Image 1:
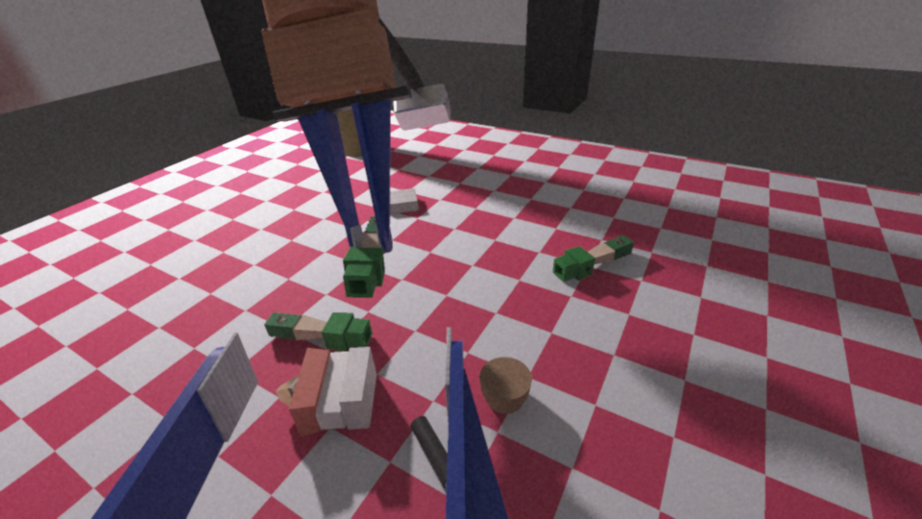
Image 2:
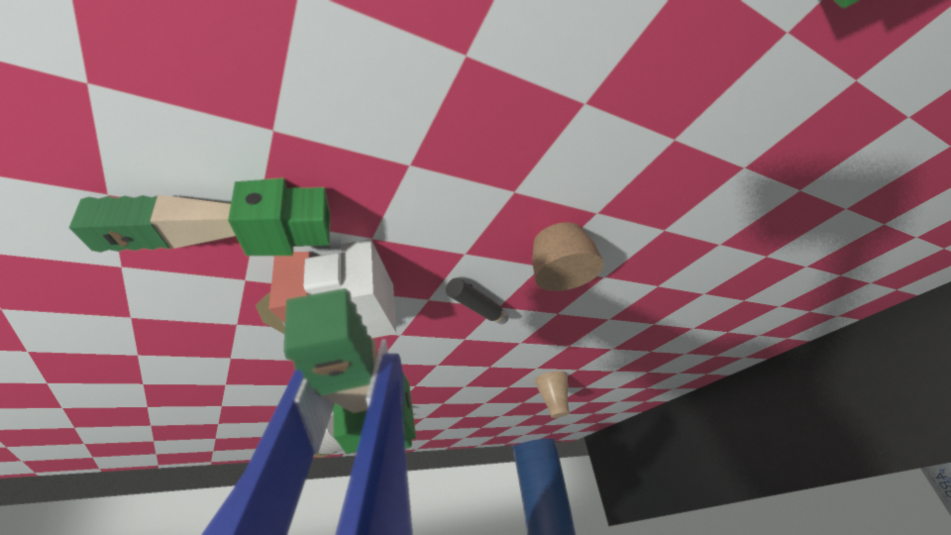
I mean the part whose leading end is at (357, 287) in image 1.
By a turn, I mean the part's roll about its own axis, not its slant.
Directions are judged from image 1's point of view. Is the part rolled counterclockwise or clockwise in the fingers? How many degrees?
11 degrees clockwise
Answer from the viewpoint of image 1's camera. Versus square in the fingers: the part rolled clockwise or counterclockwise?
clockwise
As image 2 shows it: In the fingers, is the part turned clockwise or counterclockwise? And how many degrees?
11 degrees counterclockwise
